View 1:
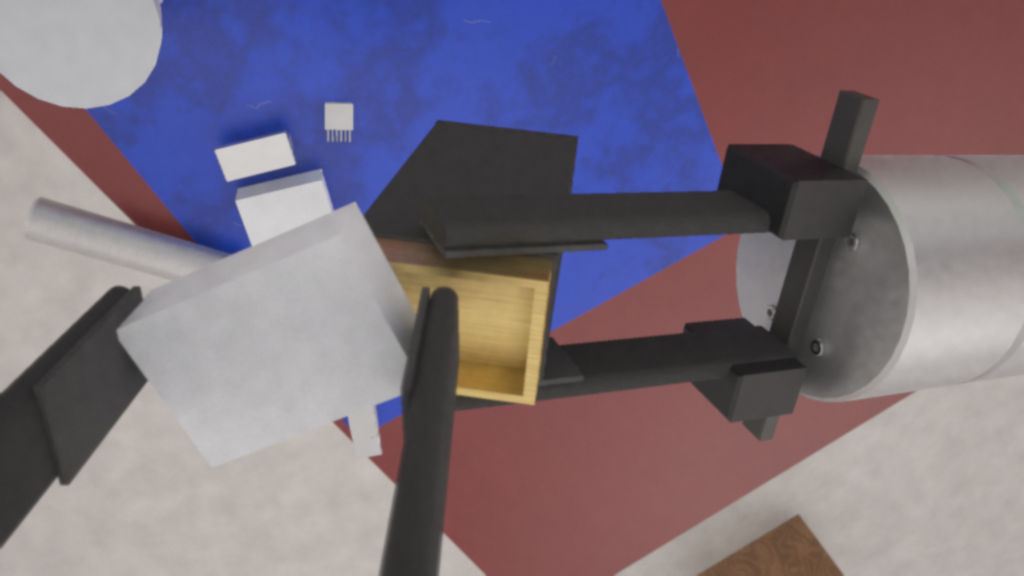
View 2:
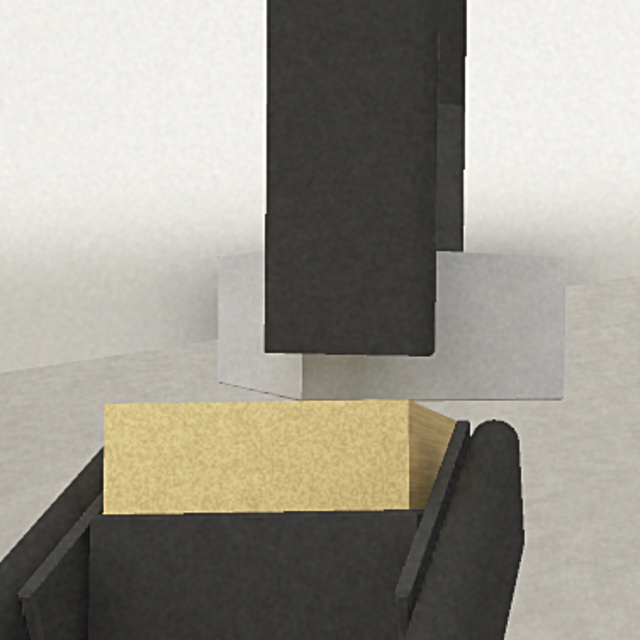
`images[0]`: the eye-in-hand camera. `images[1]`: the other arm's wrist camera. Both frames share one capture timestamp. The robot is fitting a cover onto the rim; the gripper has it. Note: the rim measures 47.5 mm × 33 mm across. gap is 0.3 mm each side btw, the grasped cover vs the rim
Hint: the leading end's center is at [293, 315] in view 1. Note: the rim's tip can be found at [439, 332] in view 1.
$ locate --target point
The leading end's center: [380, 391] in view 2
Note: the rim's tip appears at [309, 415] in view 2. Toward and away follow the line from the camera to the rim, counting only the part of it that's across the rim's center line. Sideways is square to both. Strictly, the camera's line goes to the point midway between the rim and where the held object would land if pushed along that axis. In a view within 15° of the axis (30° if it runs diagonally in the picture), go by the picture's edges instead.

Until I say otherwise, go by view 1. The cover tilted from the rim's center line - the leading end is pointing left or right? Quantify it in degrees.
left, 5.7°

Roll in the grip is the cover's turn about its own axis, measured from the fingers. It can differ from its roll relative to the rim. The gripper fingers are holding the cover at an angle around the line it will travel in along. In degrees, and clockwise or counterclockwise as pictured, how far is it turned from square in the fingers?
24.0 degrees, counterclockwise

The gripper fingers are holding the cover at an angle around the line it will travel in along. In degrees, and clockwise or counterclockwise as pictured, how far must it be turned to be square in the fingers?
24.0 degrees, clockwise

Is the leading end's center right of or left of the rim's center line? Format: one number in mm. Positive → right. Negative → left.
-30.8

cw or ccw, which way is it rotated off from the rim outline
ccw

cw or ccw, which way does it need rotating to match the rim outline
cw

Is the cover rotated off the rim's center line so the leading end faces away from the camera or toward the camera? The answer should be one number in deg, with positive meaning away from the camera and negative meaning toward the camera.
5.1

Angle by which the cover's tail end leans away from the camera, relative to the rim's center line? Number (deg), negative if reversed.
-5.1
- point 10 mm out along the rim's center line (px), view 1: [430, 354]
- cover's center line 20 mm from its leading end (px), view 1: [271, 359]
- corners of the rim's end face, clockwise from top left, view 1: [339, 255], [548, 282], [534, 405], [341, 378]
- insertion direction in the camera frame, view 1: [0.12, -0.44, 0.89]
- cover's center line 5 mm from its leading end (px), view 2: [380, 358]
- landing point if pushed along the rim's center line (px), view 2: [380, 428]
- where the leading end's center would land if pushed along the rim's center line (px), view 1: [302, 303]

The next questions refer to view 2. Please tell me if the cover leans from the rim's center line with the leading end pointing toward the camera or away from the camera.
away

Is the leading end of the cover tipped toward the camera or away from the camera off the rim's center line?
away
